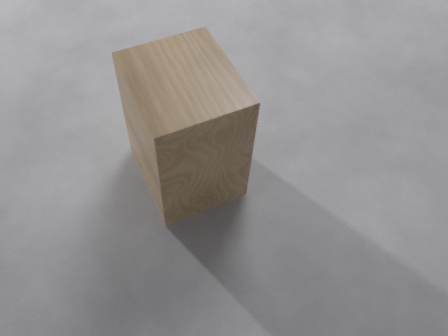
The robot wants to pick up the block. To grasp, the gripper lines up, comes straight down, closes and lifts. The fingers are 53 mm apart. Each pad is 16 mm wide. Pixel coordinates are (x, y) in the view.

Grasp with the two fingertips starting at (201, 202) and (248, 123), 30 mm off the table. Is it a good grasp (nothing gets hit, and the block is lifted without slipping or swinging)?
No.
